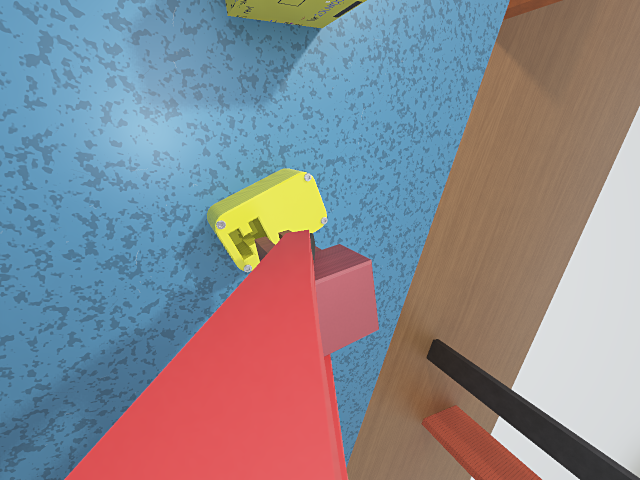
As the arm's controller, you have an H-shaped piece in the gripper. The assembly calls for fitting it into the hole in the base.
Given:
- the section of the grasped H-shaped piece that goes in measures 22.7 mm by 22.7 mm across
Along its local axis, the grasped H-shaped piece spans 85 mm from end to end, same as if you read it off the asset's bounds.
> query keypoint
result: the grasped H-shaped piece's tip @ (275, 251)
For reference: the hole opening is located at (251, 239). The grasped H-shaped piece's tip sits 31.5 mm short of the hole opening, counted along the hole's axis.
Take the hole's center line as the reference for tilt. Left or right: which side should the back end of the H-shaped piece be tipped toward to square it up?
Right
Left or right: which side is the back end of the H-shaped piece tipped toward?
Left
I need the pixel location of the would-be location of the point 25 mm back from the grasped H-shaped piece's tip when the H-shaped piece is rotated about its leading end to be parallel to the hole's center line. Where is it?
(292, 265)
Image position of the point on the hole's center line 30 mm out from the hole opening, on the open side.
(265, 253)
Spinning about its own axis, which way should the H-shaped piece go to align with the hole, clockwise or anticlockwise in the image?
It should go anticlockwise.
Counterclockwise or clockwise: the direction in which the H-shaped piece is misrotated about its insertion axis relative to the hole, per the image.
clockwise
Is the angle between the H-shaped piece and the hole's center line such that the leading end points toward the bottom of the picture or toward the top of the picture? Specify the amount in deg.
Down, 5°
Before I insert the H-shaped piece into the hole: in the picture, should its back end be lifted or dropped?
Dropped
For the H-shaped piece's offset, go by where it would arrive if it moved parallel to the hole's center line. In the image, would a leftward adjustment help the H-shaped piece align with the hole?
Yes
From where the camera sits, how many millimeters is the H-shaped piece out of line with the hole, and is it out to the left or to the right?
6.3 mm, to the right
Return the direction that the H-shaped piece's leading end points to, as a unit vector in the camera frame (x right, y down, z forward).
[-0.44, -0.22, 0.87]
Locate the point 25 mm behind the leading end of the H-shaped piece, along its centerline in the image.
(288, 263)
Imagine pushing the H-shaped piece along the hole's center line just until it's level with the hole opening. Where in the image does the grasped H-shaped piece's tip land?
(259, 236)
